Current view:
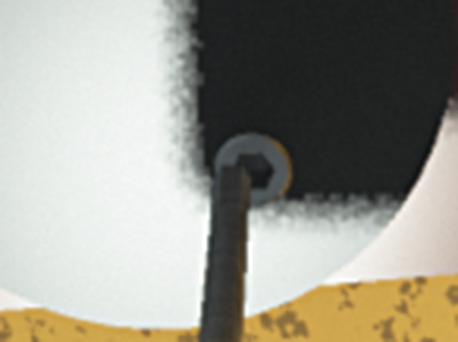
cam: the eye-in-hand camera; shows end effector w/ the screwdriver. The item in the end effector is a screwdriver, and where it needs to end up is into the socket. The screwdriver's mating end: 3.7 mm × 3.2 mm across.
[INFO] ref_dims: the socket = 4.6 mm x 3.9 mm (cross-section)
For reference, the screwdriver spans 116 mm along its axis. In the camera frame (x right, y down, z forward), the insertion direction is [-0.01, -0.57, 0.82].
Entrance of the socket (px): [252, 171]
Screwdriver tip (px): [232, 179]
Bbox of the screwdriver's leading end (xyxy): [214, 163, 250, 194]
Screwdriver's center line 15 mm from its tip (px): [227, 250]
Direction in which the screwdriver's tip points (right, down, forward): [-0.03, -0.57, 0.82]
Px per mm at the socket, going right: 10.1
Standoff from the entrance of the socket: 6.2 mm
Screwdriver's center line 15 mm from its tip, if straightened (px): [224, 251]
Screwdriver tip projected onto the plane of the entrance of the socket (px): [235, 152]

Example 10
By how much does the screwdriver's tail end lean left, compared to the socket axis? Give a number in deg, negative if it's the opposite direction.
-1

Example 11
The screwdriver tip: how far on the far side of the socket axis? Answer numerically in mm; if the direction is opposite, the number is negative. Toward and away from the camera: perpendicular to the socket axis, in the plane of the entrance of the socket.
-1.8

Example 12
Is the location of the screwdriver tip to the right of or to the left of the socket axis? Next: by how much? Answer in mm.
1.9 mm left

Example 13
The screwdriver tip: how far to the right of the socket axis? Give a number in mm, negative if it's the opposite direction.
-1.9
